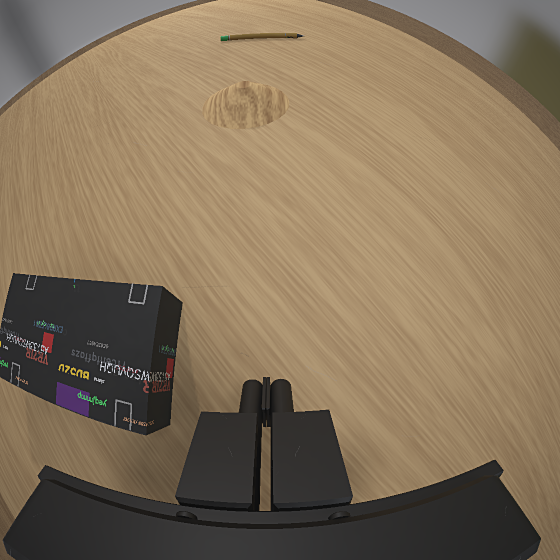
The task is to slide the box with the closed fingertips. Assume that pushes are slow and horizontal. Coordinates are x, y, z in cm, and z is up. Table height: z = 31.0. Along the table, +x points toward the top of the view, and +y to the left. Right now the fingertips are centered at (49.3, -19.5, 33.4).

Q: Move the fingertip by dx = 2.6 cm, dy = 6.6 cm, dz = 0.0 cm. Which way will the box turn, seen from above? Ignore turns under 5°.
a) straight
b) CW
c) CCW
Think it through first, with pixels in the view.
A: The push goes from (266, 385) to (136, 324).
In the view, it goes mostly left.
The center of mass is at (72, 343). Projected to the push's height, it's at (63, 341).
The push's line passes above the center of mass.
Pushing left, above the center of mass, turns it counterclockwise.
Answer: c
